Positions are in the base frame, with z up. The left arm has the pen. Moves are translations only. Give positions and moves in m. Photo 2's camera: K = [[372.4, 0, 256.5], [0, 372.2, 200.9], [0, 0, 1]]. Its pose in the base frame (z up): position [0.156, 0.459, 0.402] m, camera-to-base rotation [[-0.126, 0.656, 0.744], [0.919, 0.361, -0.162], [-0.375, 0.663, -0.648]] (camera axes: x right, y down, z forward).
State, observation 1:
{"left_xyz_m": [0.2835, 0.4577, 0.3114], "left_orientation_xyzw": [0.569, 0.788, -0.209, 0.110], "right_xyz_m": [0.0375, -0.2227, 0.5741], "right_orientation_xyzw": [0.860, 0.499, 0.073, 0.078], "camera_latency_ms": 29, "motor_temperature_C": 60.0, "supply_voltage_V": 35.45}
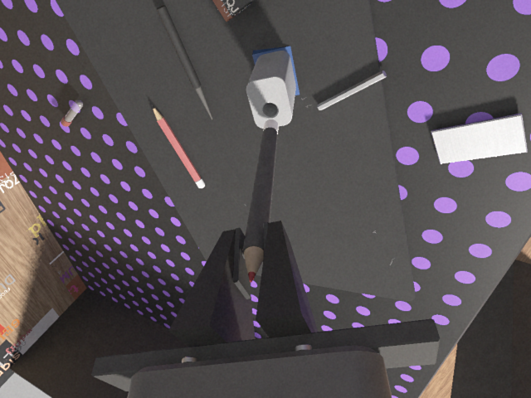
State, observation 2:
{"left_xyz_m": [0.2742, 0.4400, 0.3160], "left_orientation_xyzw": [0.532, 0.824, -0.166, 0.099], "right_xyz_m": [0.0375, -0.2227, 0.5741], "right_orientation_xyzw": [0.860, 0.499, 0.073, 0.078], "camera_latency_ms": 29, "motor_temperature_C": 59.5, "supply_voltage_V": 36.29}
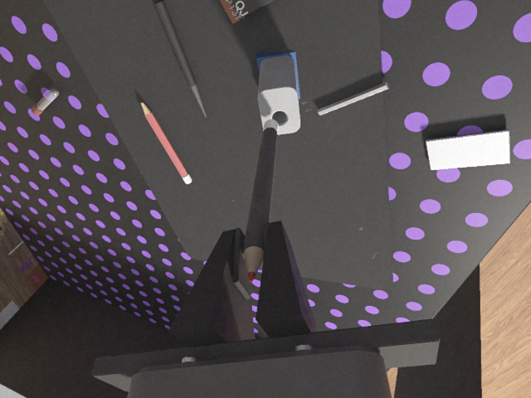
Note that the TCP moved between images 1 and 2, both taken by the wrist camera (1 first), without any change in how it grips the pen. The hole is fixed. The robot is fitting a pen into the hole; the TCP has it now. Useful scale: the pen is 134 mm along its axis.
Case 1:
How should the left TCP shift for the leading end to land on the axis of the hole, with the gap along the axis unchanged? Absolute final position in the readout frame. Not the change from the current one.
[0.2710, 0.4444, 0.3141]
